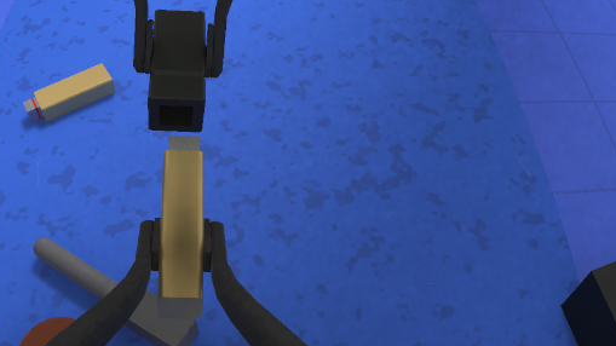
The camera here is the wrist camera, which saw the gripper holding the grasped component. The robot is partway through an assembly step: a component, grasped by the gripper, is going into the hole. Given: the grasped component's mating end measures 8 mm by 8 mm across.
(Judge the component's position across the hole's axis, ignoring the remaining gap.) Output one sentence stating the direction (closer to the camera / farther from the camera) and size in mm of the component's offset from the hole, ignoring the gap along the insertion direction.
The component is 2 mm closer to the camera.
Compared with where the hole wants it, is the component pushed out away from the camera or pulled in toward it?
Pulled in
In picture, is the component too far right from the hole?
Yes
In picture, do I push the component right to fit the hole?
No
